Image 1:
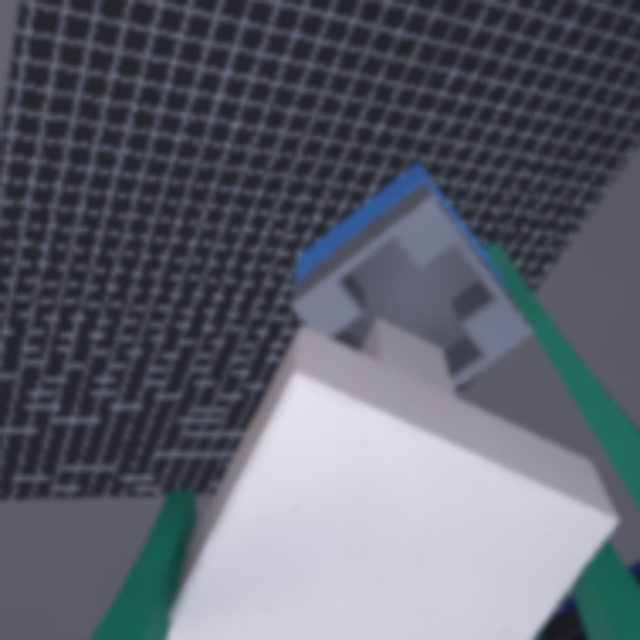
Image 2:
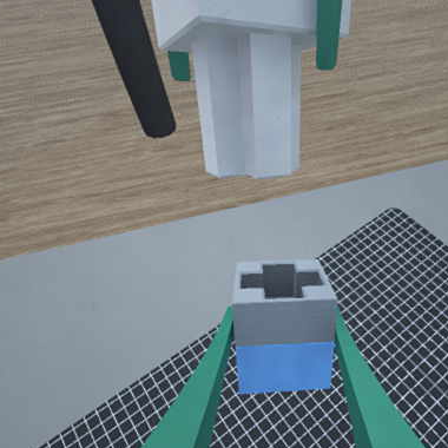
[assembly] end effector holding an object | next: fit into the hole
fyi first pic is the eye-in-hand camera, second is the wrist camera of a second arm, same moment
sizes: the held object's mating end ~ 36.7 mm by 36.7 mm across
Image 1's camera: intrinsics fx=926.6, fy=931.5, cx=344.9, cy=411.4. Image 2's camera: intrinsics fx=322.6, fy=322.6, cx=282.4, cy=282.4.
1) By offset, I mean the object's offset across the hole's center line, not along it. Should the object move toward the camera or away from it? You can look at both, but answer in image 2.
toward

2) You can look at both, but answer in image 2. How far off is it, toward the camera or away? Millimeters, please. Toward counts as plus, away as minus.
-4.7 mm

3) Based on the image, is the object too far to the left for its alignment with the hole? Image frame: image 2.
Yes
